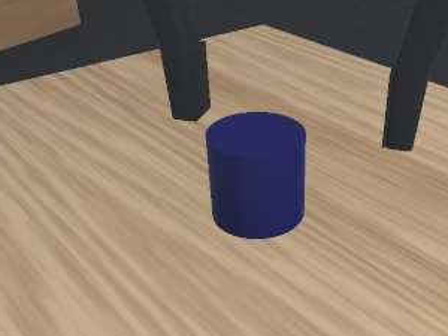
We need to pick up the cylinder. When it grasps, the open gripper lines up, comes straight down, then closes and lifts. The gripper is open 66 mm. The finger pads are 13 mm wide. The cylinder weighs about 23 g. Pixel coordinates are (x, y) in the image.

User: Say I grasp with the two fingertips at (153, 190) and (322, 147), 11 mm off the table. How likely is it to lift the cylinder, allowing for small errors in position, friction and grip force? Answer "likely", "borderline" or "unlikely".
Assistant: borderline
